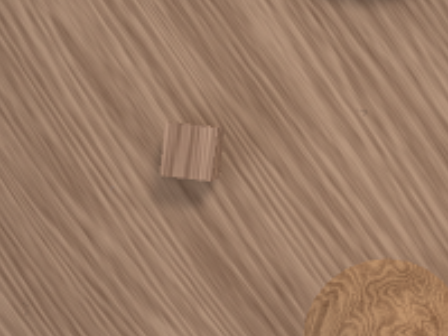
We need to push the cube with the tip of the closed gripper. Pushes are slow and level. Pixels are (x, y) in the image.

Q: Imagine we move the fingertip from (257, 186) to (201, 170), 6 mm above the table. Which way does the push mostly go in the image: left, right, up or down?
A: left

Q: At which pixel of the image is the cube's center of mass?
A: (193, 150)

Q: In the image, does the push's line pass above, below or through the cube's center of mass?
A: Below it

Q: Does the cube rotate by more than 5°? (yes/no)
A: yes
